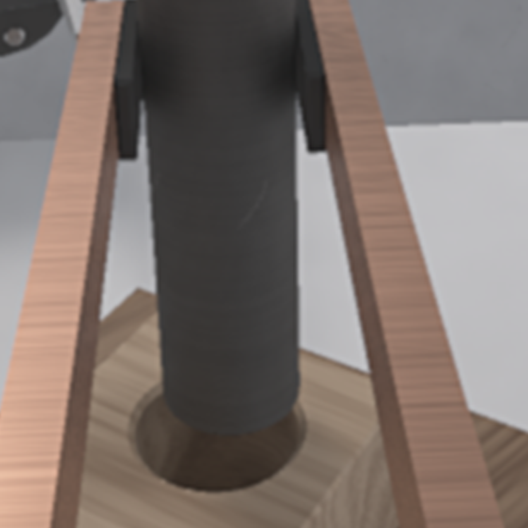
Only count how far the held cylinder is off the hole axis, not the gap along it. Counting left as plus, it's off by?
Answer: -2.1 mm
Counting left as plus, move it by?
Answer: 2.1 mm
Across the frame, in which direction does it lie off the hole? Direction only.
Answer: right
